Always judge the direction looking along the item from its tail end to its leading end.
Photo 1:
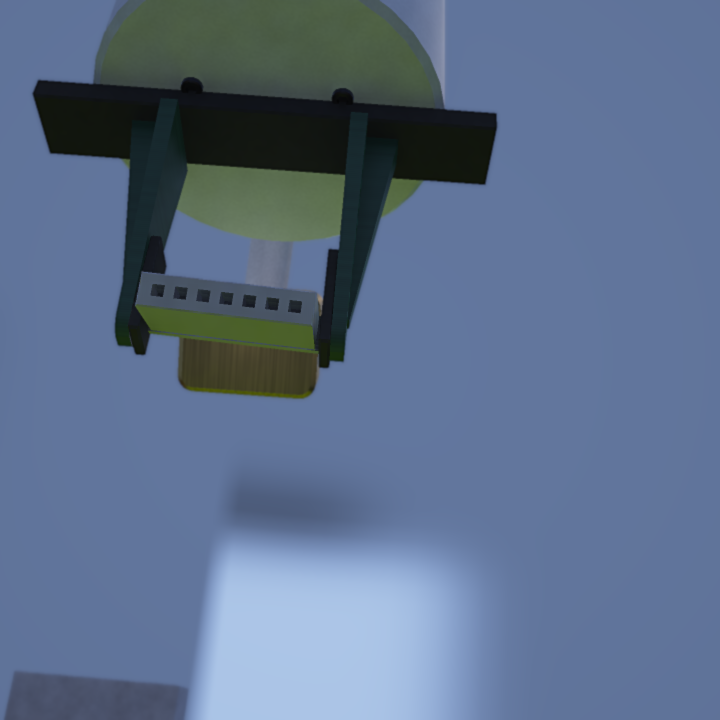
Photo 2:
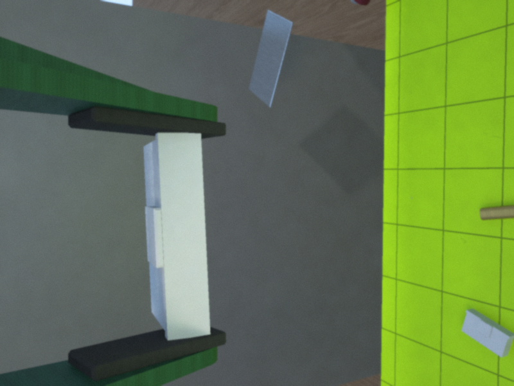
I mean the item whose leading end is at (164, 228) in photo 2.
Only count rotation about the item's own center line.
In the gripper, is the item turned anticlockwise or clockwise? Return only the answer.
Anticlockwise
